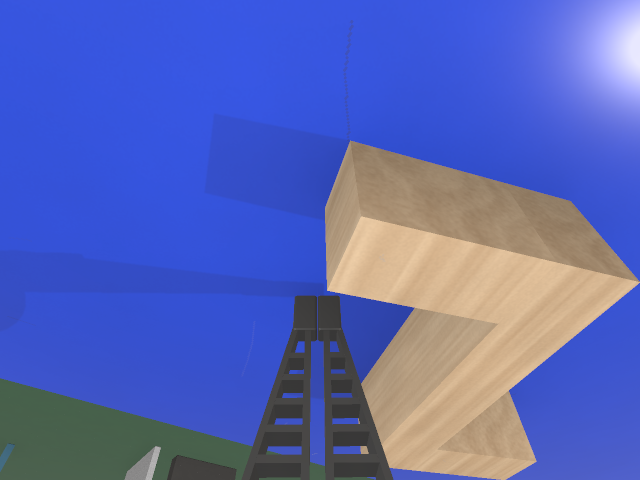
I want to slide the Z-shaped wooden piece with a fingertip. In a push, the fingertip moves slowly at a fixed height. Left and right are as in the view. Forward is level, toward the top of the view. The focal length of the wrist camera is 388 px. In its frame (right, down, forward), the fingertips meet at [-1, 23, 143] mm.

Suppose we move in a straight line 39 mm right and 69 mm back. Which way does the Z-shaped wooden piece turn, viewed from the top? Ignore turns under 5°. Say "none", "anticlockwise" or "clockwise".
anticlockwise

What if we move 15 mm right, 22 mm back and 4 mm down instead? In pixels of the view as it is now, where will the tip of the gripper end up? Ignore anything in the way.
[352, 329]

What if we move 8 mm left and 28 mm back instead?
[297, 346]
